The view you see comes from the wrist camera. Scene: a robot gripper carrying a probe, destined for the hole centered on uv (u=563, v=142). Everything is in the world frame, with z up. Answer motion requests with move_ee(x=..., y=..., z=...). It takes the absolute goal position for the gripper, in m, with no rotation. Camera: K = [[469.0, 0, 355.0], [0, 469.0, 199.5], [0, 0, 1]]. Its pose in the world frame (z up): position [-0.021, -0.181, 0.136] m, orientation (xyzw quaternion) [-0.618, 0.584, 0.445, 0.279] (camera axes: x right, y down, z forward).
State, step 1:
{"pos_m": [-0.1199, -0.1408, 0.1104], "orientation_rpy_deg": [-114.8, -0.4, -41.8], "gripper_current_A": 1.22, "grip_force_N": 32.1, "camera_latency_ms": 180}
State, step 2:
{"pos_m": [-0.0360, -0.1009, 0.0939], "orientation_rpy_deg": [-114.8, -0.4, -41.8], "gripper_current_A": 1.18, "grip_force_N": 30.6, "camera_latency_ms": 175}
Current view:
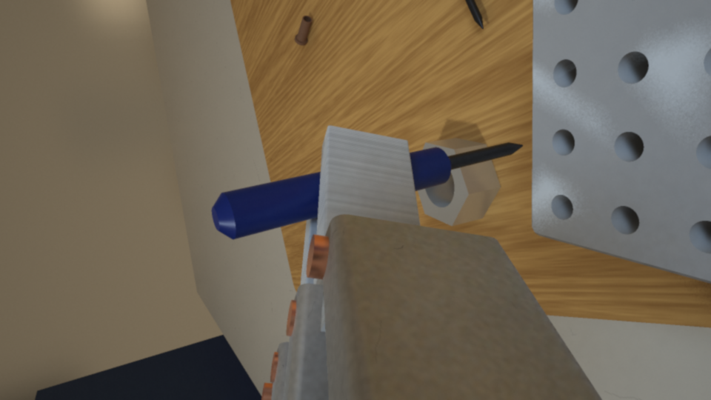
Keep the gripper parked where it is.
move_ee(x=-0.0360, y=-0.1009, z=0.0939)
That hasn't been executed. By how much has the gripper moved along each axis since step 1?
[0.0839, 0.0399, -0.0165]
